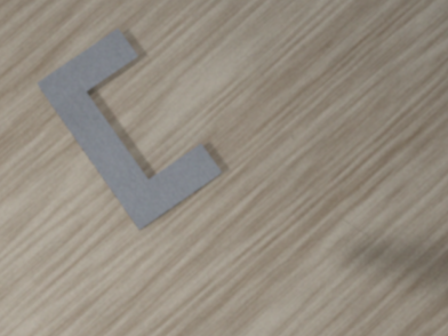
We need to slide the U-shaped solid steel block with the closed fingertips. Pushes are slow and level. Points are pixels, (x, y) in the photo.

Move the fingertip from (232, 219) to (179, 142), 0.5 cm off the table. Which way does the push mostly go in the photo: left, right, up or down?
up

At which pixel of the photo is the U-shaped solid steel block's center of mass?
(119, 136)

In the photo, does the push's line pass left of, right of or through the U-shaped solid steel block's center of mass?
Right of it

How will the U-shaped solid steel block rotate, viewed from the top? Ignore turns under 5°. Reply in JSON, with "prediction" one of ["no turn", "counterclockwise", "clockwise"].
{"prediction": "counterclockwise"}
